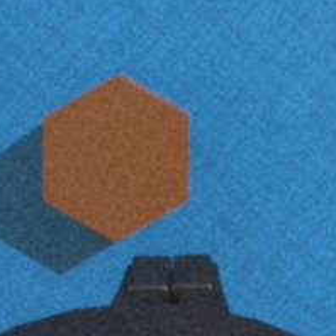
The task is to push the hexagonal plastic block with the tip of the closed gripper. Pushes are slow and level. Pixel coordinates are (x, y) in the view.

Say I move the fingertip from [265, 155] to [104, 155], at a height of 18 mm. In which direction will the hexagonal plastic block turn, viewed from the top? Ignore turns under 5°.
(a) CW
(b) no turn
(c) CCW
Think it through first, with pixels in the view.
In the view, it goes mostly left.
The center of mass is at [119, 153].
The push's line passes through the center of mass.
Pushing left, through the center of mass, slides it with almost no turn.
Answer: b
